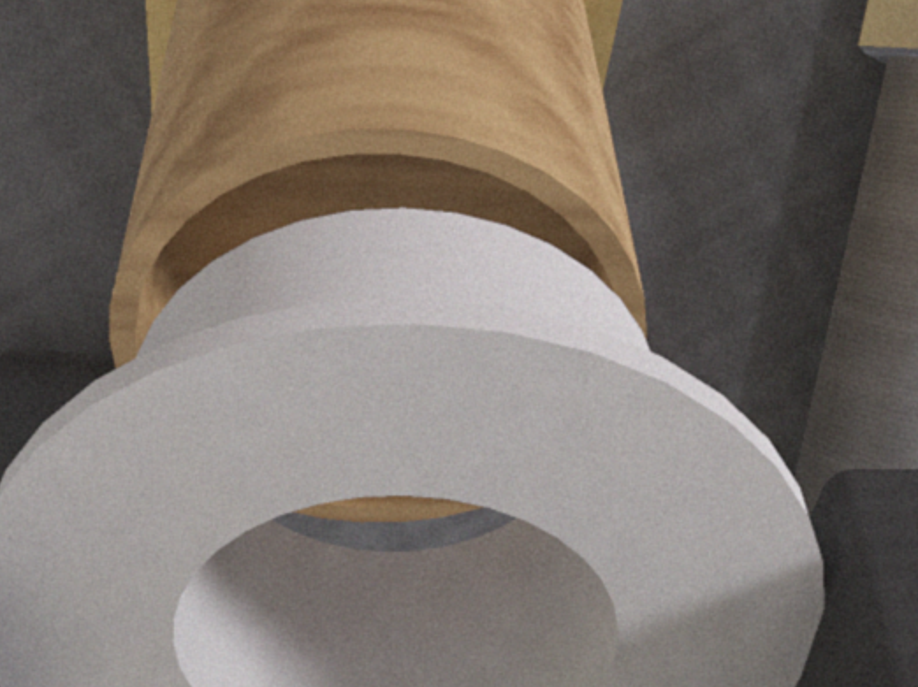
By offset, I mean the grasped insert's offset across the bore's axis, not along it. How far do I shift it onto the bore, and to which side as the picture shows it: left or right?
1.2 mm to the left
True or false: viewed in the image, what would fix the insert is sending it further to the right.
False
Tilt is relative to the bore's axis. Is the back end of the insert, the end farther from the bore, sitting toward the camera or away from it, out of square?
Toward the camera
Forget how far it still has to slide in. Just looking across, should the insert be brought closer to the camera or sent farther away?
farther away
